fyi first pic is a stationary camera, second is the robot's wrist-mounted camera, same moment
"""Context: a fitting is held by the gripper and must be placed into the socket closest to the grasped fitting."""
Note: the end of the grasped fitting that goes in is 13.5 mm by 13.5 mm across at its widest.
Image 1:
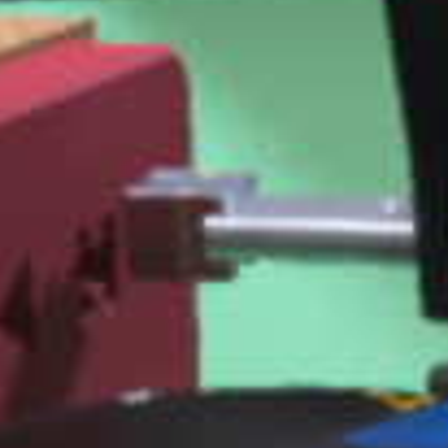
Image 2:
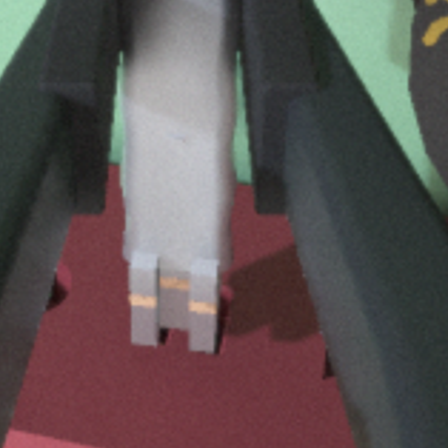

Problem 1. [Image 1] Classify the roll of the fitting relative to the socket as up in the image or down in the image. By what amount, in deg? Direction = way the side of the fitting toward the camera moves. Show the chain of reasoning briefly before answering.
Across its tip, its midline runs from (135, 184) to (143, 264)
Matched to the socket, that would run from (137, 183) to (142, 265)
So it's rolled about 6° down in the image
=> 6° down

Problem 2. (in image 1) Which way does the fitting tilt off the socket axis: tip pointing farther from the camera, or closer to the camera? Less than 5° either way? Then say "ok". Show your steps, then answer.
Tip at (139, 224)
30 mm back along its center line: (317, 229)
If it were straight, that would be at (318, 233)
The difference has a component of 0.8 px closer to the camera
At about 2.2 px/mm, that's 0.8 / 2.2 = 0.4 mm
Its back end leans asin(0.4 / 30) = 1° that way, so its tip points farther from the camera
=> ok

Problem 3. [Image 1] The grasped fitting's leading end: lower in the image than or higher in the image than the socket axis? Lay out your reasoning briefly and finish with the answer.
Tip at (139, 224), socket at (98, 267)
Gap along the axis ≈ 7.3 mm
Pushed straight in, it lands at (97, 222)
Its miss has a component of 45.6 px up in the image
Scale that way ≈ 6.44 px/mm
Offset = 45.6 / 6.44 = 7.1 mm
=> higher

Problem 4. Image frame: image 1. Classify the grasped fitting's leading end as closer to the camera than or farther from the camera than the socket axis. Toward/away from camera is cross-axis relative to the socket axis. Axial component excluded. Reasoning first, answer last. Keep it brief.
Image 1: tip at (139, 224), socket at (98, 267)
Image 2: tip at (178, 315), socket at (188, 313)
Let g be the gap along the axis, d the offset away from image 1's camera, and s the offset downward in image 1
s ≈ -7.1 mm
In image 1 it looks 6.2 mm out along the axis: 0.91 g + 0.4 d = 6.2
In image 2 it looks -1.8 mm across the axis (right is positive): -0.91 d + 0.42 s = -1.8
Solving: g = 7.4 mm, d = -1.3 mm
=> closer
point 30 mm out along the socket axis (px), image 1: (274, 277)
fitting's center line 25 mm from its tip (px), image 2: (178, 204)
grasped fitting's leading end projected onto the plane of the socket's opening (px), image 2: (178, 345)
